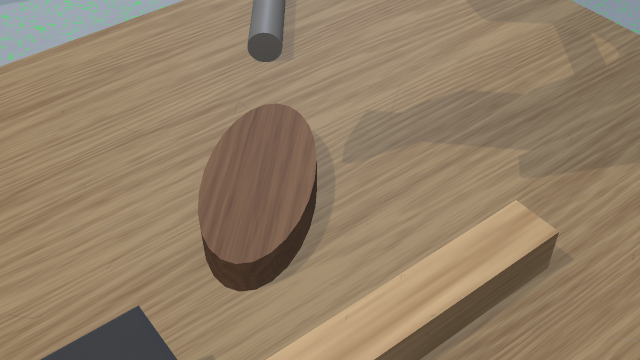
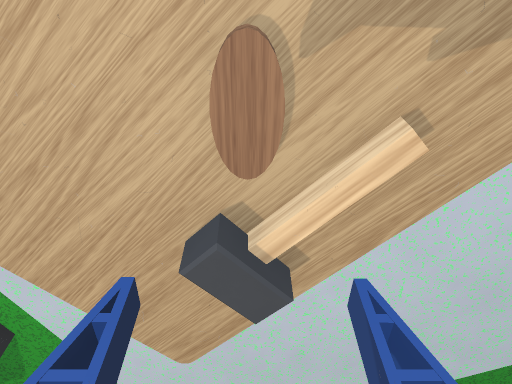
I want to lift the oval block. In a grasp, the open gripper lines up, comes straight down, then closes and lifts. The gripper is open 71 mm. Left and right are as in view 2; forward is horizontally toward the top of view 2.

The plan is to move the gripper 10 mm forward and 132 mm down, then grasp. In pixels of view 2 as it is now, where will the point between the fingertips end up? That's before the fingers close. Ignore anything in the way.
(245, 118)

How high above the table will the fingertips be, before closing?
25 mm

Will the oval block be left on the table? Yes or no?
Yes
